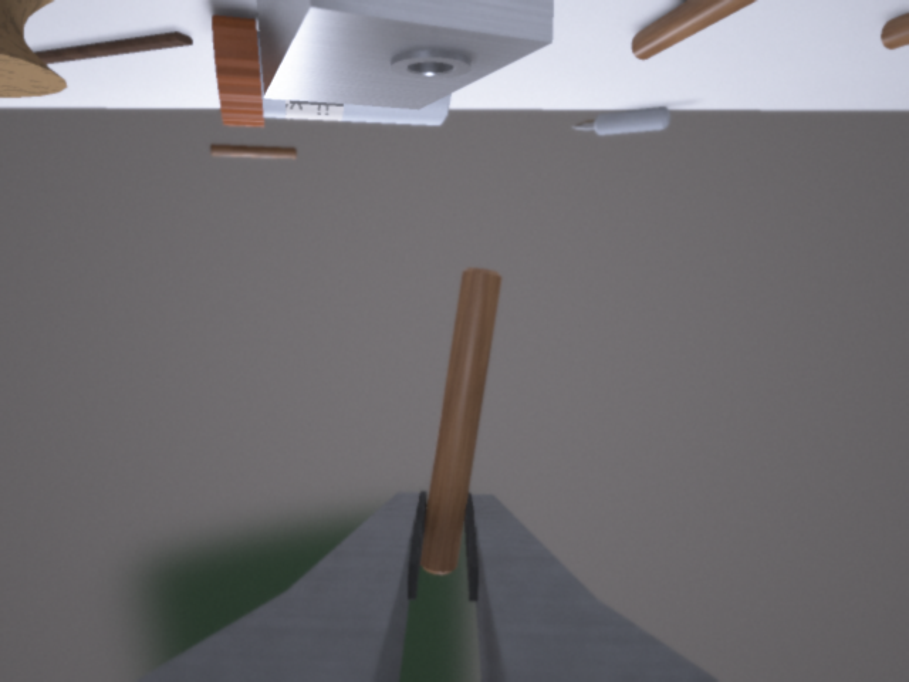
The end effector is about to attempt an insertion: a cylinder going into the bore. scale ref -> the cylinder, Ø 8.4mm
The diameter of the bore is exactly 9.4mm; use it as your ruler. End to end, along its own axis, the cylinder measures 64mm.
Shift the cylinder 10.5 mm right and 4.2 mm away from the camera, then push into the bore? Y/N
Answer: No. That move goes the wrong way. Tilt the cylinder's rear end 9 deg right and 10 deg away from the camera, pivoting on its tip. Move the cylinder 10.5 mm left and 4.2 mm away from the camera. Then guide it straight in.

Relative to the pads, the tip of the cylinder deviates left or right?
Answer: Right
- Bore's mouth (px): (430,68)
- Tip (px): (482,270)
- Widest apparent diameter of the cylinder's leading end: 31 px
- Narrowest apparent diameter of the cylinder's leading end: 3 px
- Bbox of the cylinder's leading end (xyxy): [467, 267, 498, 272]
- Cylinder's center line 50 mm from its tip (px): (447,502)
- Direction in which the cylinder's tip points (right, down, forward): [0.15, -0.99, -0.05]
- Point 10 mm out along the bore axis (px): (431,122)
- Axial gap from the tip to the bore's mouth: 39.8 mm
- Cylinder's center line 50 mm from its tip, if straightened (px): (481,488)
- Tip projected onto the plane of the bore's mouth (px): (484,62)
